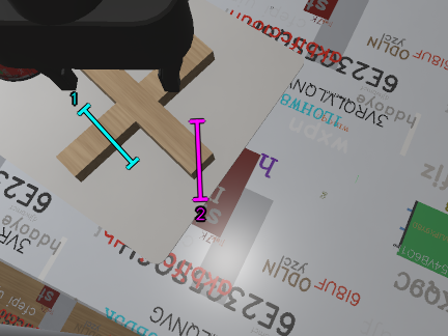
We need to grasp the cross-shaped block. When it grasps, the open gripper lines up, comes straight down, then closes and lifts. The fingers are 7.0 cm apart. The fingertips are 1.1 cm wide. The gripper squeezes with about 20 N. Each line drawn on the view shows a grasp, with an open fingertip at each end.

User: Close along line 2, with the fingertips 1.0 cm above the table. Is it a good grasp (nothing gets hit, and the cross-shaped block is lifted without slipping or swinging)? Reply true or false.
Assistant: false
